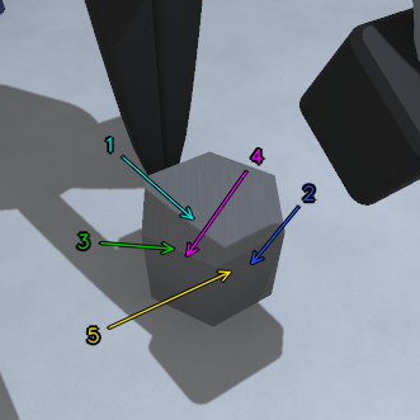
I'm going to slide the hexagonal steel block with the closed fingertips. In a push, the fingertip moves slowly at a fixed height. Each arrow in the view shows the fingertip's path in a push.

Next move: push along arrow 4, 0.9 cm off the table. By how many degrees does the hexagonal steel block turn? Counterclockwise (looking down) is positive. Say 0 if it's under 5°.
50
